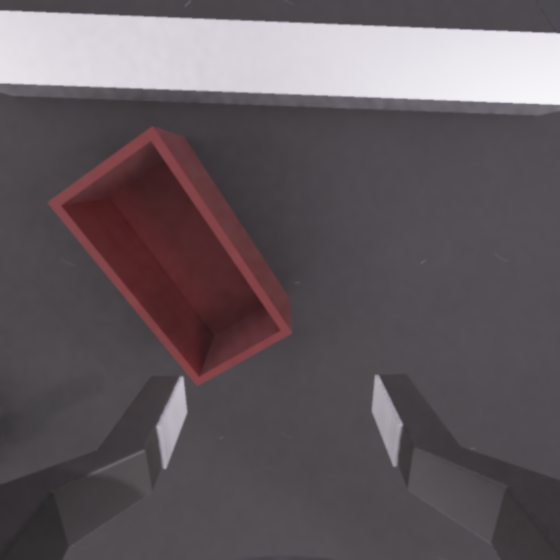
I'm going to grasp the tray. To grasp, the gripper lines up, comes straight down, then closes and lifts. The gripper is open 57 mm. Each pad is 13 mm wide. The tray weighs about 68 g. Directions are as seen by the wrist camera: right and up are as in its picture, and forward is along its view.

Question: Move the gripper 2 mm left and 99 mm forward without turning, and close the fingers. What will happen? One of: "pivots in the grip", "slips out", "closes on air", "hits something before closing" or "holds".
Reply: hits something before closing

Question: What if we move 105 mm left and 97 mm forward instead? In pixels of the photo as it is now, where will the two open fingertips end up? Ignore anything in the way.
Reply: [54, 338] and [151, 337]

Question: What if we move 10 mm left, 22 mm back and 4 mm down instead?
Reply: [118, 443] and [358, 440]

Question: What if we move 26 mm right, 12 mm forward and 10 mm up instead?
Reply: [271, 353] and [440, 351]

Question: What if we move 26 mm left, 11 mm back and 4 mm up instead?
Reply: [78, 394] and [290, 392]
